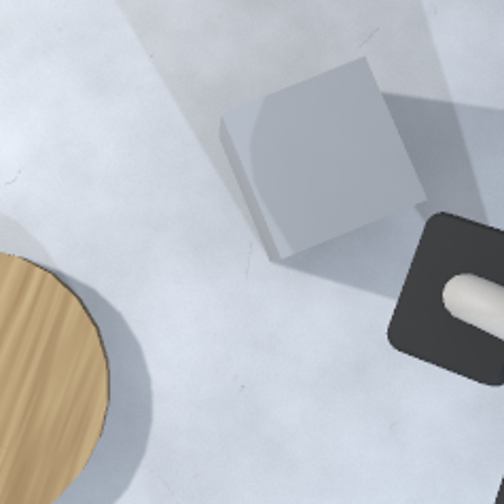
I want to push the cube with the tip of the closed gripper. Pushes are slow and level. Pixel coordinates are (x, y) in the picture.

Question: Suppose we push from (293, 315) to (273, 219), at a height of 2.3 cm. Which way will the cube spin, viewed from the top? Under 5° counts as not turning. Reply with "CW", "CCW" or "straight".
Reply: CW

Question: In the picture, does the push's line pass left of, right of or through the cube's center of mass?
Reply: Left of it

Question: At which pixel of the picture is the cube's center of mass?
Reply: (314, 165)

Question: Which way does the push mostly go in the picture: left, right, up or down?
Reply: up
